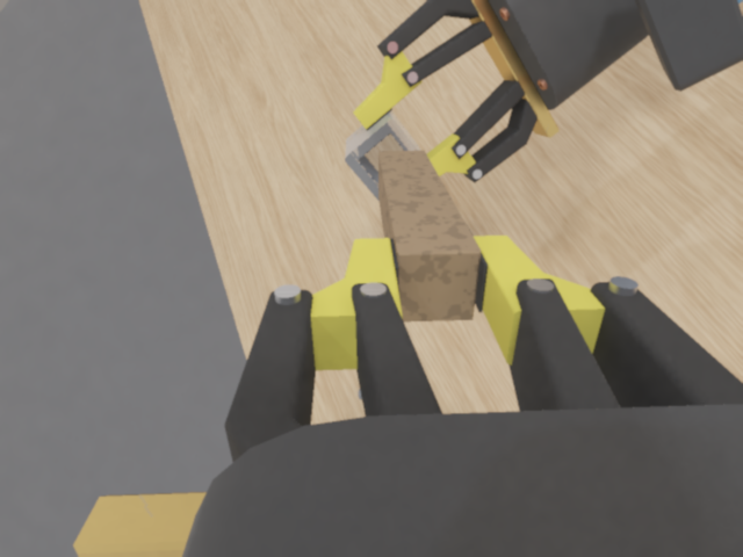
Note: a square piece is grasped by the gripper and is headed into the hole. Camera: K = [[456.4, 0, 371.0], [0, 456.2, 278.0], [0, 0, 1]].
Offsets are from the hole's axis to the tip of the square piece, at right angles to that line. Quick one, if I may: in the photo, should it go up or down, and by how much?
Down, 3.0 mm
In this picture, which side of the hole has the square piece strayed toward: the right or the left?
It has strayed toward the right.
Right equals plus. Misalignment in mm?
3.7 mm
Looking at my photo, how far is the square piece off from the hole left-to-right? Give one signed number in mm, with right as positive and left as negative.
+3.7 mm
